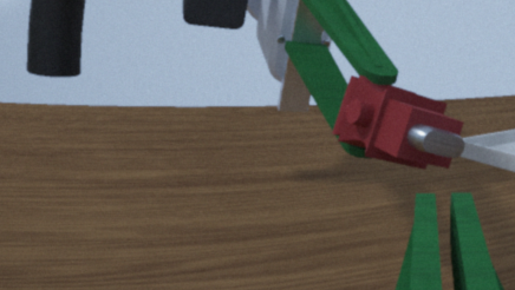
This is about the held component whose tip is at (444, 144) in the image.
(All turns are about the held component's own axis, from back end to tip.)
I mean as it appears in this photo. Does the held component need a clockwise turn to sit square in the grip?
no
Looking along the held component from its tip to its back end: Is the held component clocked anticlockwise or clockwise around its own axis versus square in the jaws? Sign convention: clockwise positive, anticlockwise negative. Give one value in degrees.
16
